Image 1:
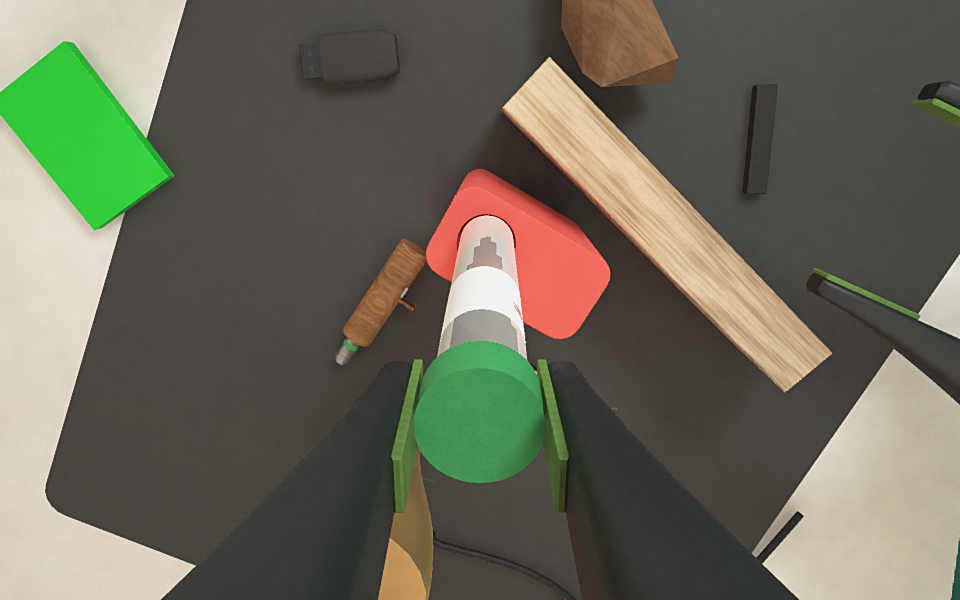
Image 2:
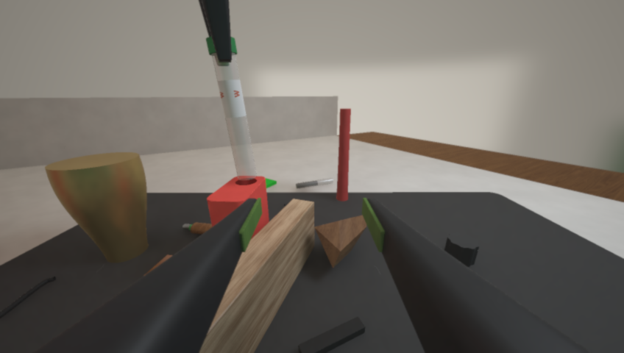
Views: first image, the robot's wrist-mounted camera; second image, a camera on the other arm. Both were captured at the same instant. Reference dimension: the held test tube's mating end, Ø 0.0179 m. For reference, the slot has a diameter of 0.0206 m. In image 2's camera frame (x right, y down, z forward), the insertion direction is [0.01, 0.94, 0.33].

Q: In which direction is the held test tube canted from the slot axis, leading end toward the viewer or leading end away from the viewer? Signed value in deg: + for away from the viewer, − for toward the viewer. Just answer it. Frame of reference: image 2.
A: 1
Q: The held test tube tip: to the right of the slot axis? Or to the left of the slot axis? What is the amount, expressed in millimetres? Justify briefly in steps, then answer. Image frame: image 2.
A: Leading end at (247, 177), slot at (246, 181)
Gap along the axis ≈ 3.8 mm
Pushed straight in, it lands at (248, 181)
Its miss has a component of 1.9 px to the right
Scale that way ≈ 1.06 px/mm
Offset = 1.9 / 1.06 = 1.8 mm
=> Right, 1.8 mm
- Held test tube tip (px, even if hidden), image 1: (486, 240)
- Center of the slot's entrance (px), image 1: (486, 243)
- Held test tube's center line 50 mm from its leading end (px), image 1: (484, 289)
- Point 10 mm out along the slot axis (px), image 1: (485, 249)
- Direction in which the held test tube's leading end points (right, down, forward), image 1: [0.02, -0.35, 0.94]
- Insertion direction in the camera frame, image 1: [0.02, -0.28, 0.96]
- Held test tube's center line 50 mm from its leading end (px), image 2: (237, 125)
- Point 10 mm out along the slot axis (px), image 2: (245, 171)
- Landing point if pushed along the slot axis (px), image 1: (487, 238)
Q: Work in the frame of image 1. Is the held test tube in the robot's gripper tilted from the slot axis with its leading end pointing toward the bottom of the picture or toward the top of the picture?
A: Up
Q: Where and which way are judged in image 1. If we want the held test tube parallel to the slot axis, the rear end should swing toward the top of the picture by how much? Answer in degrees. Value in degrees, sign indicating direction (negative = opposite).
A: 4
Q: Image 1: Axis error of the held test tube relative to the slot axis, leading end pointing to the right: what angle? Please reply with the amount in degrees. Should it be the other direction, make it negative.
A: 0
